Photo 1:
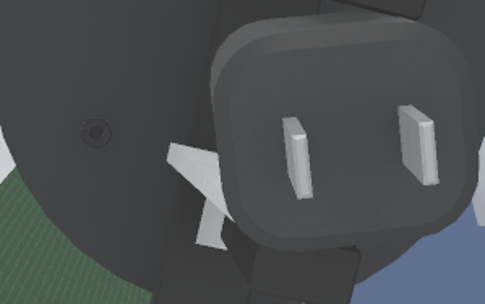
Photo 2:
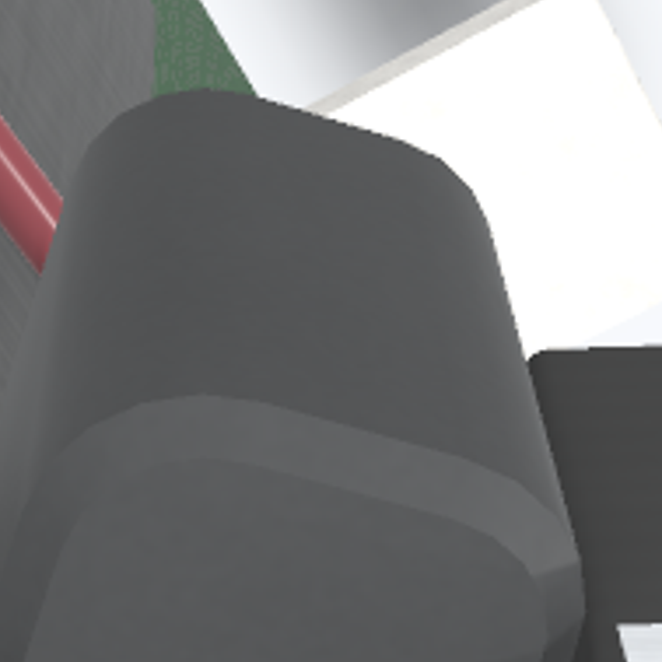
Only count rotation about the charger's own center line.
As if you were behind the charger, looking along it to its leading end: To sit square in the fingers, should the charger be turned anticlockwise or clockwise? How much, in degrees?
Anticlockwise, 19.5°
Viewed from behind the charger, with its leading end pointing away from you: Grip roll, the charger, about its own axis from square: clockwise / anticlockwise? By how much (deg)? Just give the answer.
Clockwise, 19.5°
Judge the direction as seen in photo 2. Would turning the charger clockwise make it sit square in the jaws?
No
